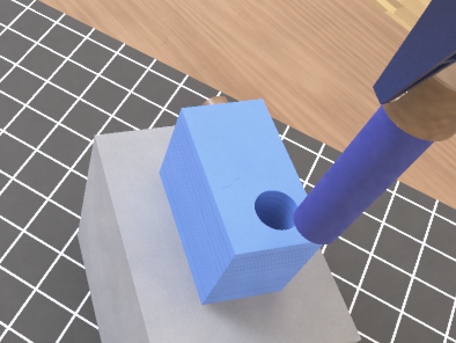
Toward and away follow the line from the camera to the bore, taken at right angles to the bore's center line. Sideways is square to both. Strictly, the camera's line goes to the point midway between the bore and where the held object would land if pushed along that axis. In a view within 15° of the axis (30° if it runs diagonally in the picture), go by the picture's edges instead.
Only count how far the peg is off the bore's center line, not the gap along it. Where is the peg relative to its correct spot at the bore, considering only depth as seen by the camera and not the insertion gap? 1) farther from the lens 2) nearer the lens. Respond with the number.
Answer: 2

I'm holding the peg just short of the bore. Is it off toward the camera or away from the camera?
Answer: It's off toward the camera.

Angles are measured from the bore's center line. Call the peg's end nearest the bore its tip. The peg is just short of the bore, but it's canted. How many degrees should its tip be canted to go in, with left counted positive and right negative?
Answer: -2°

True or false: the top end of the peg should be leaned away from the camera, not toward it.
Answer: False

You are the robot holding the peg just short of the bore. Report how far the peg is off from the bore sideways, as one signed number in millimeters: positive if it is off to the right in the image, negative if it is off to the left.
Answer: +13.8 mm
